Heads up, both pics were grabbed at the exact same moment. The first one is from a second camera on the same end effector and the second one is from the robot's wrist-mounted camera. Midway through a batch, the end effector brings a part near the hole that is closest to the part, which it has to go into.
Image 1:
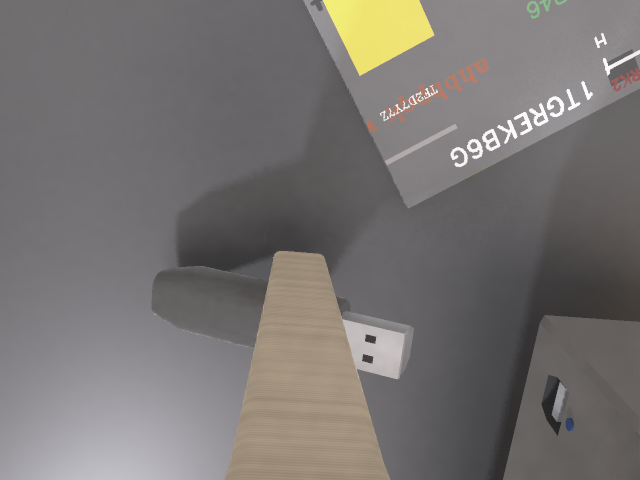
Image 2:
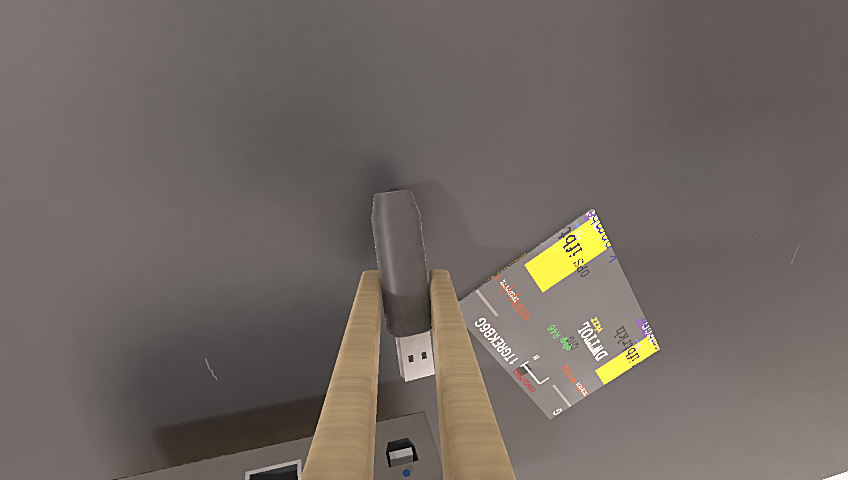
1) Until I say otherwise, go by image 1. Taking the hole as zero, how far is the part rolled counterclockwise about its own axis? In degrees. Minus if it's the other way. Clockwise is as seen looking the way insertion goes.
5
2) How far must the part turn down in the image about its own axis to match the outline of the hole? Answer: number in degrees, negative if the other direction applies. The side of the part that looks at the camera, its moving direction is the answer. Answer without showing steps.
5
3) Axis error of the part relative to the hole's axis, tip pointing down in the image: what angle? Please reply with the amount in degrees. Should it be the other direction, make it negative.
11
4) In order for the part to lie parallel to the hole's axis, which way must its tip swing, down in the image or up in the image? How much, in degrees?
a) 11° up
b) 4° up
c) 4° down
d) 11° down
a
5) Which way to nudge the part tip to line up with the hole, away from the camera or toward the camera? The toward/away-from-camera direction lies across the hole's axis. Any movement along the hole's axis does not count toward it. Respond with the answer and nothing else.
toward
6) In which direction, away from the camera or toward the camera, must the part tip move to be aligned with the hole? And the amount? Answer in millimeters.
1.5 mm toward
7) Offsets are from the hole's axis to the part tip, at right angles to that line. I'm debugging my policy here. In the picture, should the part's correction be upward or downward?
Downward
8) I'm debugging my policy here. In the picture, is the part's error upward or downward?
Upward
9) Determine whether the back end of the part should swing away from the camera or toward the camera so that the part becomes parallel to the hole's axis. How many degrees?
23° toward
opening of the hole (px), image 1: (553, 401)
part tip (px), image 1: (407, 349)
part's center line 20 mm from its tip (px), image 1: (297, 323)
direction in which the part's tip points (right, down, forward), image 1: [0.93, 0.18, -0.31]
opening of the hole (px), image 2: (400, 451)
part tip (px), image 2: (415, 373)
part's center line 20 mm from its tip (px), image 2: (406, 299)
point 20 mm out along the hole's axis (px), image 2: (399, 404)
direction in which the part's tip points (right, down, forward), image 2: [0.12, 0.98, 0.14]
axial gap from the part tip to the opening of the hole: 24.9 mm
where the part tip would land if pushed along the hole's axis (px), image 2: (415, 432)
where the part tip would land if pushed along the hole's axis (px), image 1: (549, 358)
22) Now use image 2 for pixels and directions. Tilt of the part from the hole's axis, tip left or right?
right
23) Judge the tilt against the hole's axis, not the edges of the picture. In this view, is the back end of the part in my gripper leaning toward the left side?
Yes
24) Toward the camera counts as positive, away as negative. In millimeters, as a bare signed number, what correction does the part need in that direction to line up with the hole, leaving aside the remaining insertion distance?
5.8
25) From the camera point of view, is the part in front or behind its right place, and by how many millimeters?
Behind, 5.8 mm
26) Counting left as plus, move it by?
4.2 mm
